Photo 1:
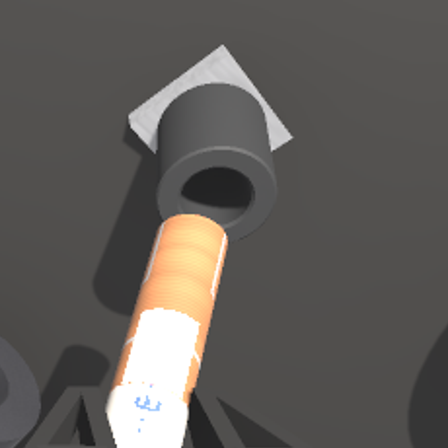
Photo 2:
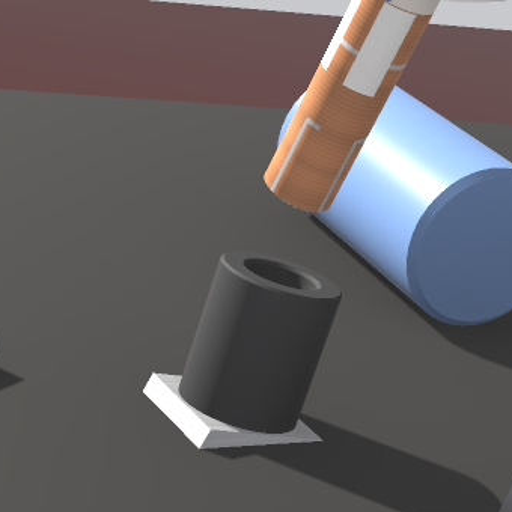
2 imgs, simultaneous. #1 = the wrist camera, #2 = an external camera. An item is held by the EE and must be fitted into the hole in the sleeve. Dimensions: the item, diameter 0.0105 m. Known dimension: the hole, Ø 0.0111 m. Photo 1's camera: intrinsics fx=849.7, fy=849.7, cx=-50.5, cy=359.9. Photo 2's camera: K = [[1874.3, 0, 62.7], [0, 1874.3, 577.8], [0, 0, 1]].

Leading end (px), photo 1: (191,238)
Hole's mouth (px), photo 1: (215,199)
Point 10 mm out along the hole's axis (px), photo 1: (218,235)
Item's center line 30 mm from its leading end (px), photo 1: (150,397)
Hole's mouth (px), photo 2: (282,274)
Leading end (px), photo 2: (296,192)
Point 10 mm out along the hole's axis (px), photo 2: (303,209)
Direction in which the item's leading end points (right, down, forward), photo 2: [-0.36, 0.72, 0.60]
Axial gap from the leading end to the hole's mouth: 13 mm
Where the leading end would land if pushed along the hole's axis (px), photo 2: (268,276)
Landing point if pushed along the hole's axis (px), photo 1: (190,191)
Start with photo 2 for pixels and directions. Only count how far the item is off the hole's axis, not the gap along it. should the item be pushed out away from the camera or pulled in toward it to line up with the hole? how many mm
pushed out away from the camera, 4 mm
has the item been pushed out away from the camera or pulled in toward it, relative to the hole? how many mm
pulled in toward the camera, 4 mm
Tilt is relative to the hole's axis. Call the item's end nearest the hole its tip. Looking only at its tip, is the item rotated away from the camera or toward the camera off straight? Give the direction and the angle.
Away from the camera, 11.6°
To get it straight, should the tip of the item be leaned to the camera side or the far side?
Lean it 11.6° to the camera side.
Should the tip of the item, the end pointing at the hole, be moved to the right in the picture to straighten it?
Yes
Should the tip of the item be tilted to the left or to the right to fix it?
The tip should be tilted to the right.
